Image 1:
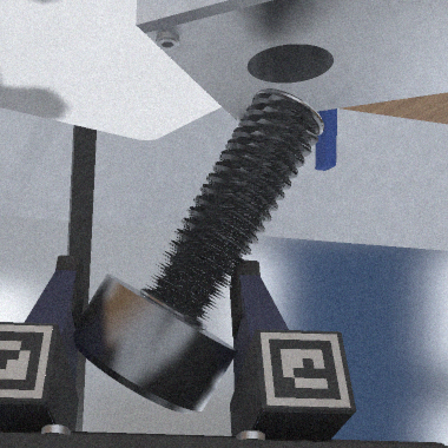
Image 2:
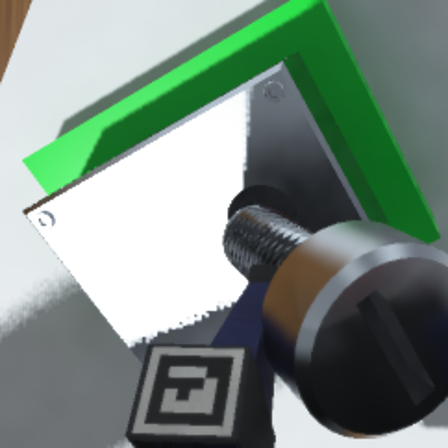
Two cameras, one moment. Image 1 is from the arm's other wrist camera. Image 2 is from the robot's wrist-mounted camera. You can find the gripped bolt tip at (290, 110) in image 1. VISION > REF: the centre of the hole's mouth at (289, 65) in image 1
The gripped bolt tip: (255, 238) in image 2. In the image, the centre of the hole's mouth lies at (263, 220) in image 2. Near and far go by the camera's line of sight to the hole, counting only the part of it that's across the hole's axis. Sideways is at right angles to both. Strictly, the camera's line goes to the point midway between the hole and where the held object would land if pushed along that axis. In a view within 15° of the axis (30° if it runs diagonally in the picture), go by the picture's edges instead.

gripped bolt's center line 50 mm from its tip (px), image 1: (188, 282)
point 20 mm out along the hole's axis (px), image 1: (287, 142)
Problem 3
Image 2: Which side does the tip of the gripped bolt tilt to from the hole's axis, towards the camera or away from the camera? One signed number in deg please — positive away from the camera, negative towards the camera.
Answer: 17
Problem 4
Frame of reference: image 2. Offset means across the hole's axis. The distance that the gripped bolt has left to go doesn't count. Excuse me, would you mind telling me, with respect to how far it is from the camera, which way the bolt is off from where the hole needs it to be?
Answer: Too far from the camera
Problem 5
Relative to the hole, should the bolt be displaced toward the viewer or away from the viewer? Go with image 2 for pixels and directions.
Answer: Toward the viewer
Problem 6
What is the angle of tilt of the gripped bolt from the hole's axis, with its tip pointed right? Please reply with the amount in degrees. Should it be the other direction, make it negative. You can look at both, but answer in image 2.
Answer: -23
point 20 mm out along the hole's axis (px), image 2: (251, 244)
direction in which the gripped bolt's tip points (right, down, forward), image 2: [-0.47, -0.33, 0.82]
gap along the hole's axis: 12 mm
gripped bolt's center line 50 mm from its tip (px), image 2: (332, 298)
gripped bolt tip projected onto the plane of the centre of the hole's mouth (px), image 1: (291, 62)
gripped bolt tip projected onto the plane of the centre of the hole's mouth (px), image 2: (262, 224)
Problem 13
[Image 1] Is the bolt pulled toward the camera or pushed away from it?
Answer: pulled
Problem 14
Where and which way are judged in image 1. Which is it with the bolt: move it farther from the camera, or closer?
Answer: Move it farther from the camera, 1 mm.
